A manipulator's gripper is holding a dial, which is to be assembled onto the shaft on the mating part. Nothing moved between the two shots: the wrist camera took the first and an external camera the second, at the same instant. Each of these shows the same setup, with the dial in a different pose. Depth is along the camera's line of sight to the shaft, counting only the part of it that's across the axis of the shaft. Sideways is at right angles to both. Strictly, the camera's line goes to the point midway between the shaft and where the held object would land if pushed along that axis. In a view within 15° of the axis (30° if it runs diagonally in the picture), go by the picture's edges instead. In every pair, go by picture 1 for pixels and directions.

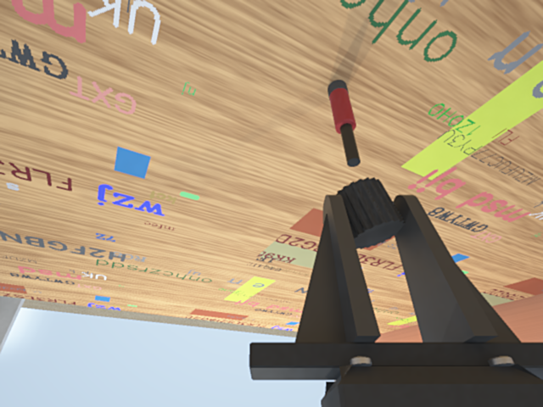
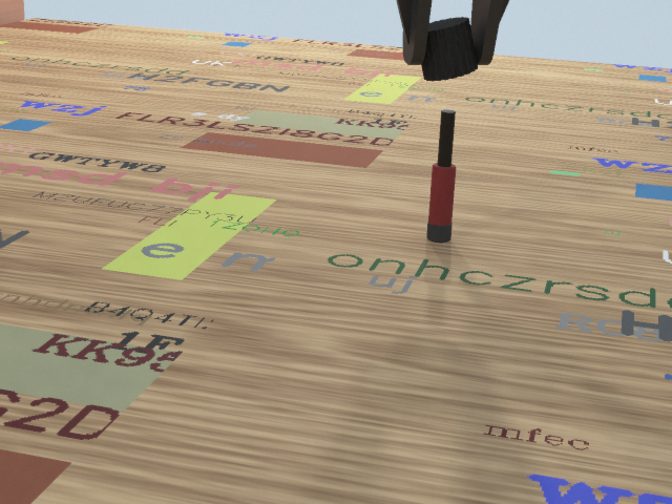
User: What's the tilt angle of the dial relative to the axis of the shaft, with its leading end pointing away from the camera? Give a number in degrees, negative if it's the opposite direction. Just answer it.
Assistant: -8

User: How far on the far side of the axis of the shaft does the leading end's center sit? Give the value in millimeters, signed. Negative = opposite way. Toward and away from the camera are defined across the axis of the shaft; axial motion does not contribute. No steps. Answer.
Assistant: 2.6

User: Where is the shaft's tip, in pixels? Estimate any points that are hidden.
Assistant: (353, 162)

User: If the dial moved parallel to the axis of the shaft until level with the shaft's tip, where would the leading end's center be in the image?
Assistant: (349, 167)

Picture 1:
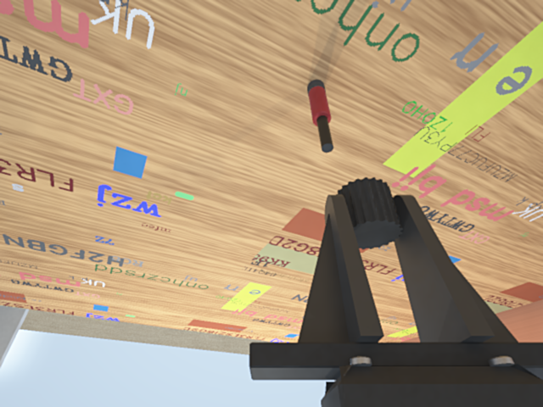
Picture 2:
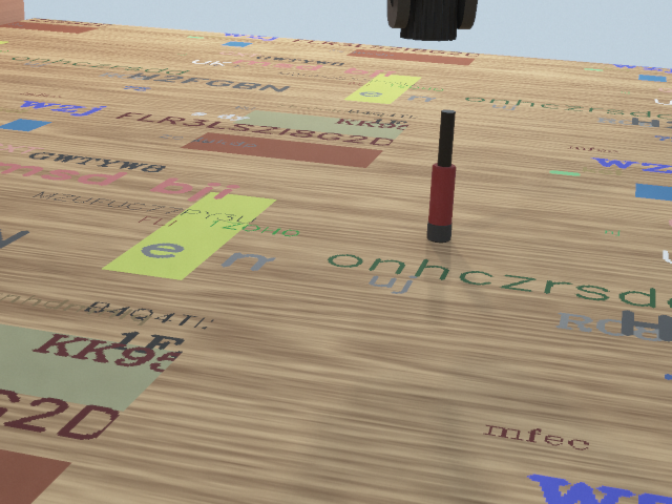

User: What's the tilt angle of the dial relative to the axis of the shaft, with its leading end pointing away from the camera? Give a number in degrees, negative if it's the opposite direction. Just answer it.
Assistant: -2

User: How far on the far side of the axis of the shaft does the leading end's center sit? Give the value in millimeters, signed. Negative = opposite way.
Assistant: 3.7

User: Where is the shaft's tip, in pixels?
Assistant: (327, 148)

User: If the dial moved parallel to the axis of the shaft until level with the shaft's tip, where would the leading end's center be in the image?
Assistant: (349, 148)
